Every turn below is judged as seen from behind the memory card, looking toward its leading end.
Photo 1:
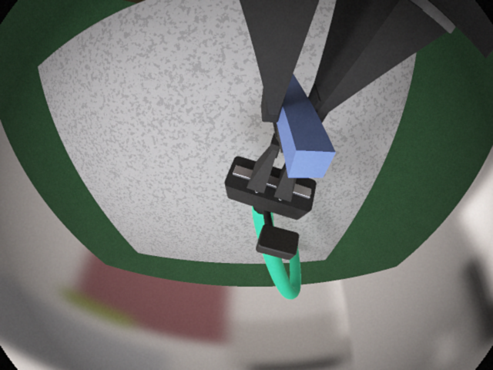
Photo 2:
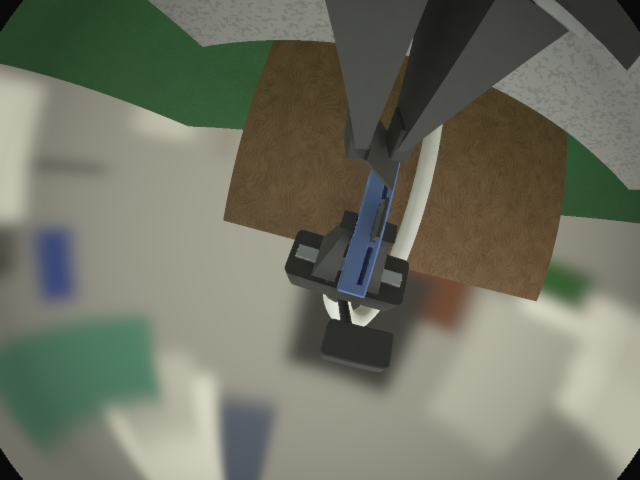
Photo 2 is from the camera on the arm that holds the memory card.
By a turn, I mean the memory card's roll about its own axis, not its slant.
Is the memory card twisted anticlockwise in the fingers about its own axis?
no

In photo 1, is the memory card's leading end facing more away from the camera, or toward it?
toward
